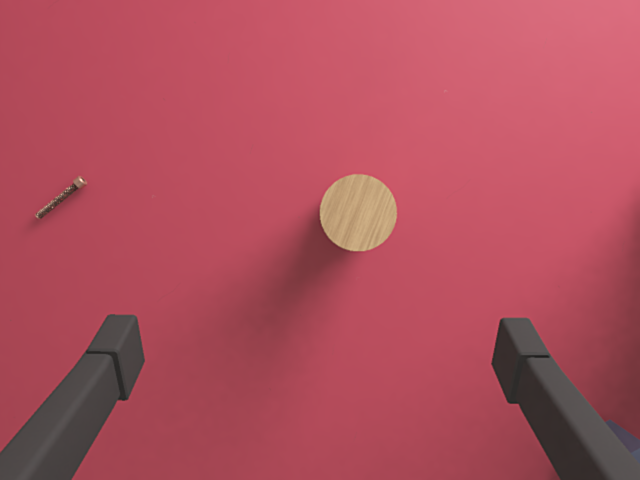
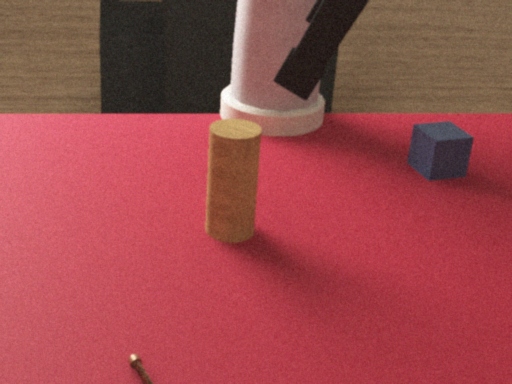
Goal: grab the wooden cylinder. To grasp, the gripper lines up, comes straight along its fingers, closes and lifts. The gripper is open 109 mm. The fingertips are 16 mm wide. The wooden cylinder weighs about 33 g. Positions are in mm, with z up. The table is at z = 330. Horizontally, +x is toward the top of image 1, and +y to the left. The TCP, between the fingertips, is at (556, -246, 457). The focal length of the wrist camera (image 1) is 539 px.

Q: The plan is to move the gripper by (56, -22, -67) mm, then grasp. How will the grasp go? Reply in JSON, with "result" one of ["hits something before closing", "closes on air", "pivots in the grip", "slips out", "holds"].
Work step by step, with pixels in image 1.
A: Open fingertips: (243, 175) and (497, 177)
Their height above the table: 60 mm
Way in: clear.
The fingers overlap it by 15 mm from their tips.
Width at the pads: 31 mm
Once gripped, the pads press on it about 10° from head-on.
Weight: about 33 g
Center of mass: (353, 213)
The pads can hold that.
Answer: {"result": "holds"}
